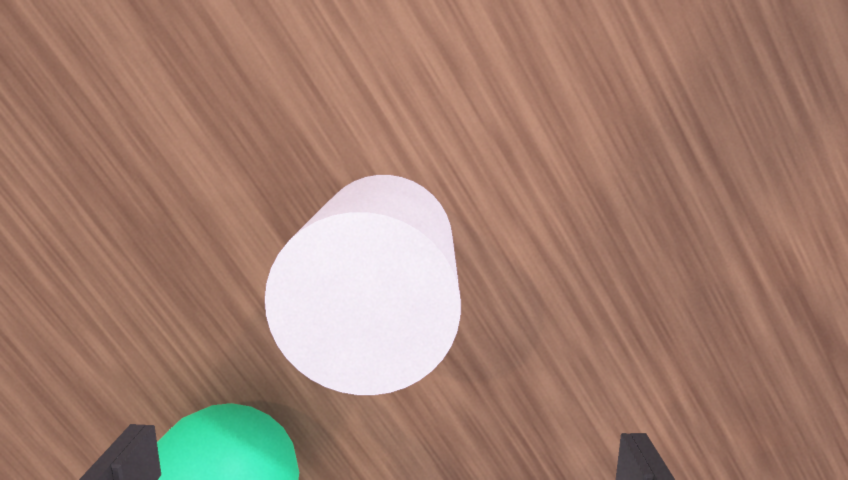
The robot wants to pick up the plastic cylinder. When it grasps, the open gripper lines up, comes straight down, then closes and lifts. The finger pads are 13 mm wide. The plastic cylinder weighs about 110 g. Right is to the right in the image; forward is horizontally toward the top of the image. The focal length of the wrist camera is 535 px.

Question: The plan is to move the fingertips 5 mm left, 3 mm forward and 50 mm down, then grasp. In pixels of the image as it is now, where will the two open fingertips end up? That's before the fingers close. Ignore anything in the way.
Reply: (219, 341) and (549, 346)

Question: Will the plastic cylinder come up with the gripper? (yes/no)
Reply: no

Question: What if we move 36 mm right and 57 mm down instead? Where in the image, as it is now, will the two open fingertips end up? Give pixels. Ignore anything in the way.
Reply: (352, 341) and (671, 346)

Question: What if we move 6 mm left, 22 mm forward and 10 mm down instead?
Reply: (143, 343) and (586, 350)
